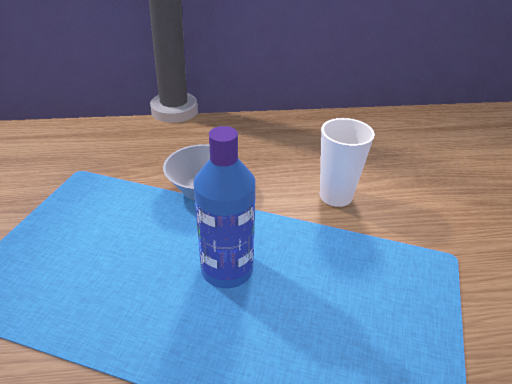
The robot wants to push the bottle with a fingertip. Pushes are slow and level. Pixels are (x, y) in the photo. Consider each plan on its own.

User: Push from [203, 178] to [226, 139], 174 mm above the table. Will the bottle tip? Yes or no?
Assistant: Yes

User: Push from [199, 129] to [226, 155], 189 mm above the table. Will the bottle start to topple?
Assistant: Yes
